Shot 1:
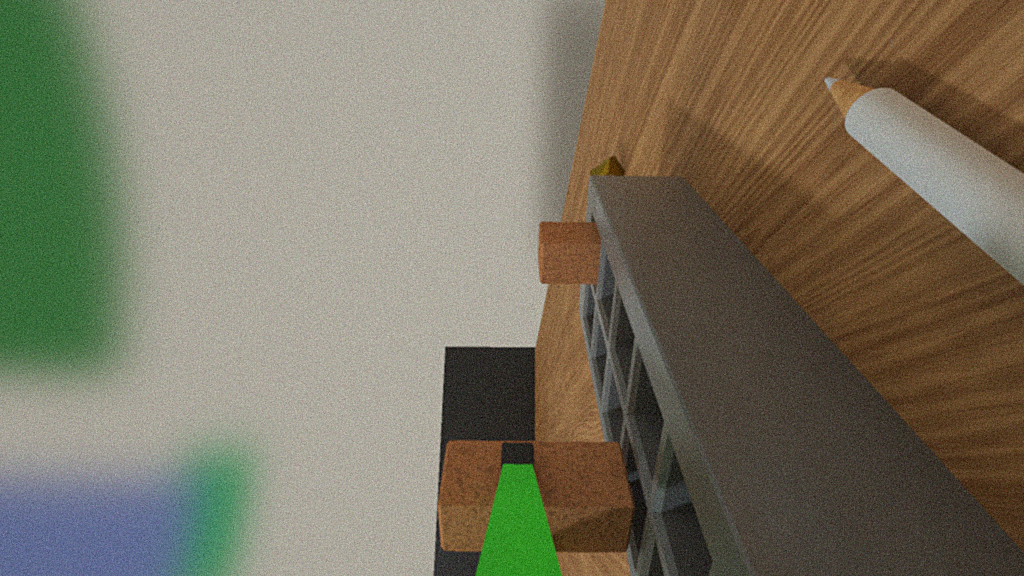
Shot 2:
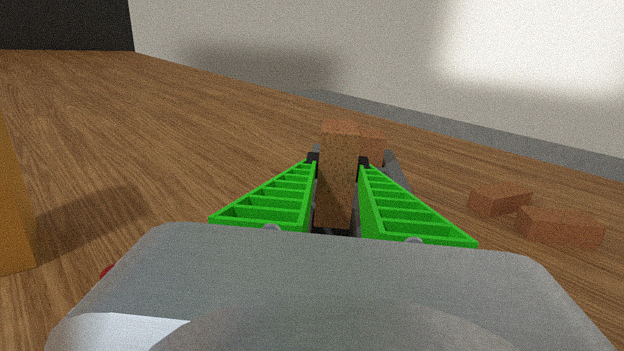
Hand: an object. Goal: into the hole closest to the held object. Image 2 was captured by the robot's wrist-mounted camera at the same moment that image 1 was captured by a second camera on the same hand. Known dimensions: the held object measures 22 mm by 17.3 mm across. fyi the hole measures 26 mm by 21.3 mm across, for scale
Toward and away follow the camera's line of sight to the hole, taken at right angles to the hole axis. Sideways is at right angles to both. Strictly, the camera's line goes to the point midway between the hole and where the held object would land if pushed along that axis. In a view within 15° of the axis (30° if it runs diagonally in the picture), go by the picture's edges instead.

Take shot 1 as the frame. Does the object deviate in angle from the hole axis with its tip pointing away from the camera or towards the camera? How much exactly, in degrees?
0°
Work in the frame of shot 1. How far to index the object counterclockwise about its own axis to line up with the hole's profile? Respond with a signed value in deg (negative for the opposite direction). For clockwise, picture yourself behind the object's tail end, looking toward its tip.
0
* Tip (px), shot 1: (624, 495)
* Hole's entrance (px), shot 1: (630, 494)
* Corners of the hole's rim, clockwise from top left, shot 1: (626, 431), (645, 508), (634, 564), (618, 484)
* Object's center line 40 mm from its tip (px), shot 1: (476, 493)
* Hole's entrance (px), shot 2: (332, 220)
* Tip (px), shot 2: (331, 217)
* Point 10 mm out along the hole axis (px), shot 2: (334, 203)
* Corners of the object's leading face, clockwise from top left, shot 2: (317, 206), (346, 209), (347, 229), (315, 226)
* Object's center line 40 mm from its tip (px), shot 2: (339, 143)
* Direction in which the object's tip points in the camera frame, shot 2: [-0.06, 0.91, 0.40]
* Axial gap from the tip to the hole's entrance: 1.4 mm
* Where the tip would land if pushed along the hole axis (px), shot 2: (331, 219)
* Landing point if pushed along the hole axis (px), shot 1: (629, 495)
